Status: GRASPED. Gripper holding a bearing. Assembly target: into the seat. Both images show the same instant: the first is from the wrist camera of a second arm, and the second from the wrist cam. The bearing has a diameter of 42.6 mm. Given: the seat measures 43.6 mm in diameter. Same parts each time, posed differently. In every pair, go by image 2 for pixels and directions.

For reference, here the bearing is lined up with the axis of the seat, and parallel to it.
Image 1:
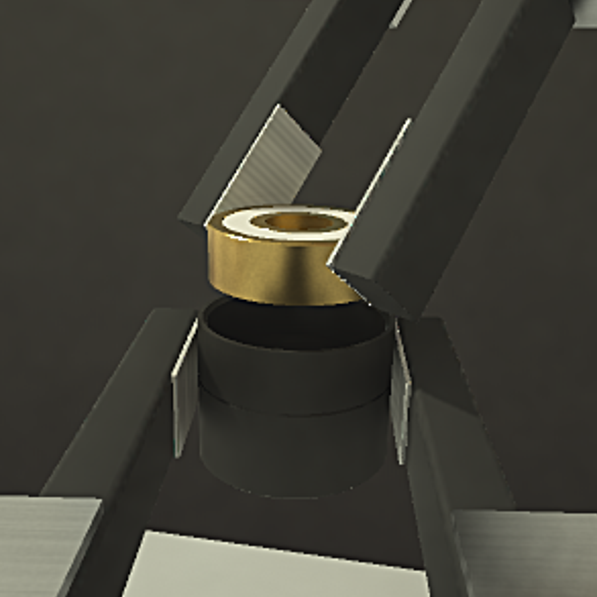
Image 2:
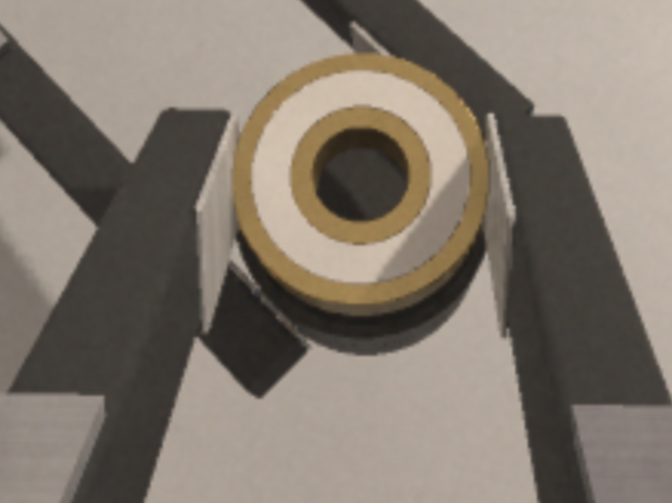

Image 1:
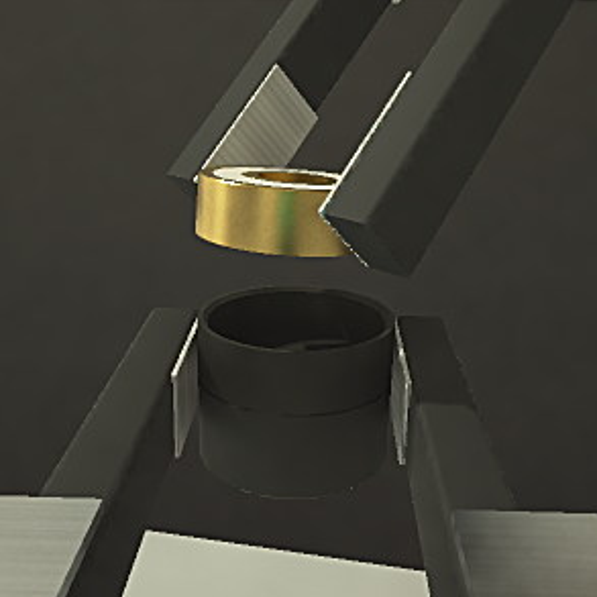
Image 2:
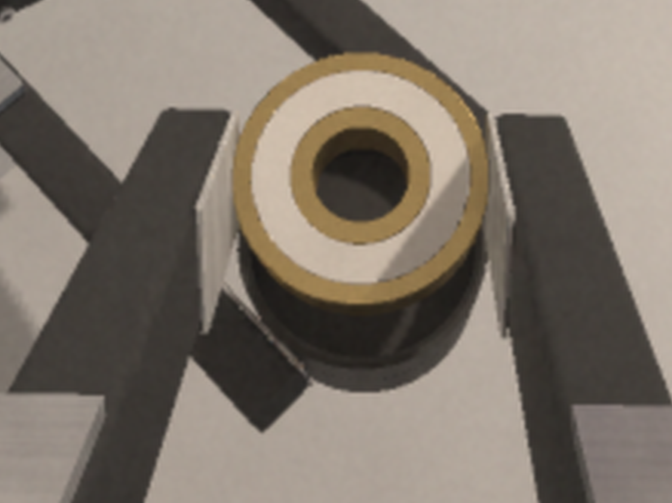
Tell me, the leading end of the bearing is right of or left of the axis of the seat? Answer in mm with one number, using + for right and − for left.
+0.2
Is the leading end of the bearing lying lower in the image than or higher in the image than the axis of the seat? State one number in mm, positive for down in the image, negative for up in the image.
-3.4
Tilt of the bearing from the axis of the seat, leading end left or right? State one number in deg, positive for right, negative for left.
0

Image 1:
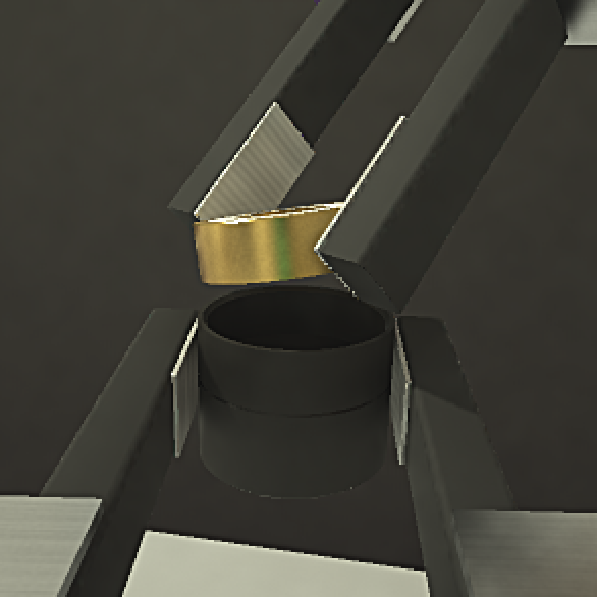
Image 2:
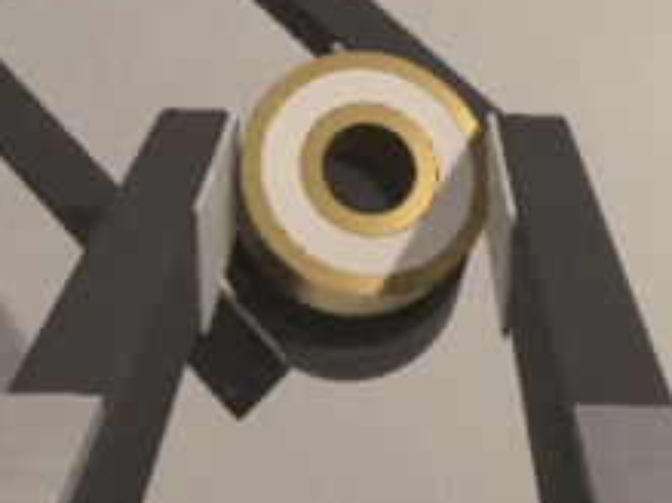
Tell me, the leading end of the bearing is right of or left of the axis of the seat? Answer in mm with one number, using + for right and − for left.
+2.2
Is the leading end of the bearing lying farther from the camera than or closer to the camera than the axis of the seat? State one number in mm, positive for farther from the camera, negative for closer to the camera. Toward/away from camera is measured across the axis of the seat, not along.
+0.6
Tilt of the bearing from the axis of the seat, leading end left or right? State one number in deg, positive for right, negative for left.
-13
